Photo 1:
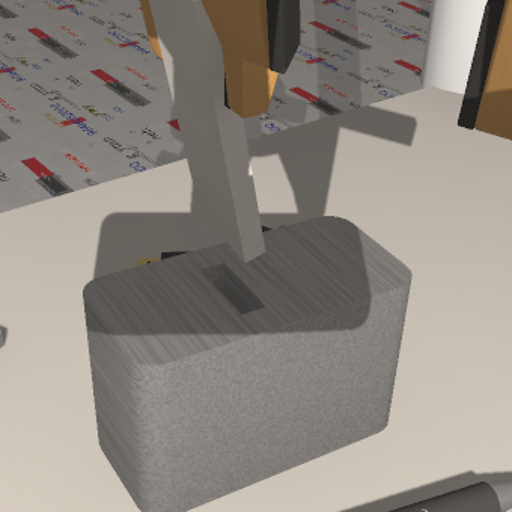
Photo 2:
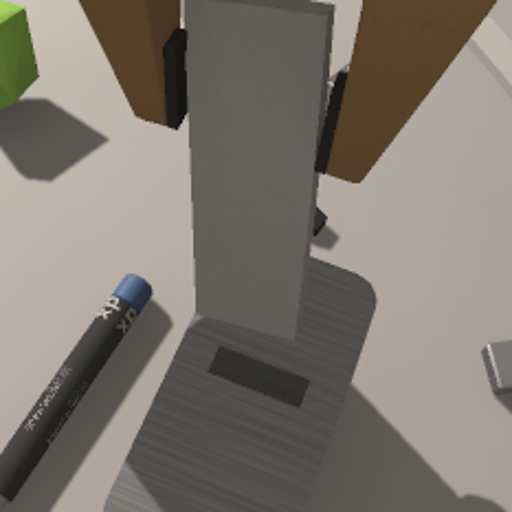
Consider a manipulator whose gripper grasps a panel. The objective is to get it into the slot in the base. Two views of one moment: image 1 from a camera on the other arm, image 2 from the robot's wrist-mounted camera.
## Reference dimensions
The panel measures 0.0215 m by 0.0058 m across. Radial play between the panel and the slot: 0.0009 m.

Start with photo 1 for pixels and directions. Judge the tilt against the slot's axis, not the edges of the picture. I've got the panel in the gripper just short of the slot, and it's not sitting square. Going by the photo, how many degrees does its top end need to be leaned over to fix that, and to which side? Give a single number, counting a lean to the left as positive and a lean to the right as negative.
-9°
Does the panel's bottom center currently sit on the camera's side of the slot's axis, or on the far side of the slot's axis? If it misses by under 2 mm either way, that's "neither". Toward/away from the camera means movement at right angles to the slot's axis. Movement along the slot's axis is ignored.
Camera's side
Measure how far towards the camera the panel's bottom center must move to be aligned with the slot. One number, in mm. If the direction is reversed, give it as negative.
-6.4
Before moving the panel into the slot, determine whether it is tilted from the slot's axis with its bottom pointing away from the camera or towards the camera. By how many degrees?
Away, 14°
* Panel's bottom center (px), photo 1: [232, 233]
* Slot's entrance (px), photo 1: [232, 287]
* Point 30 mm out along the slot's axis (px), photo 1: [233, 185]
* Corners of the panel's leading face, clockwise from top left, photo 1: [200, 214], [219, 204], [265, 252], [245, 263]
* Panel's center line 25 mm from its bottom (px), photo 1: [215, 153]
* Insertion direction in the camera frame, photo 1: [-0.04, 0.78, 0.62]
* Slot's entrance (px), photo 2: [259, 376]
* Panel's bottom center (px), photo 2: [248, 318]
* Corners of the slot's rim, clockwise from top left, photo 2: [219, 345], [310, 380], [299, 408], [207, 372]
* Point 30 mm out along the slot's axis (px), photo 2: [272, 320]
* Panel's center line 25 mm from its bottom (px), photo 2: [252, 225]
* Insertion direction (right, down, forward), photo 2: [0.03, 0.41, 0.91]
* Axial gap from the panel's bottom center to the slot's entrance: 20.5 mm
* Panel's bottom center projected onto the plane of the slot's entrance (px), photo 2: [242, 356]
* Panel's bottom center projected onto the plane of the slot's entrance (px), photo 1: [231, 301]
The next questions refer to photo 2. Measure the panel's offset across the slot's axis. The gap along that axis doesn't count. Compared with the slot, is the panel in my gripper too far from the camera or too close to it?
It's too far from the camera.
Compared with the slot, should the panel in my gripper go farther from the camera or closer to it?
It should go closer to the camera.
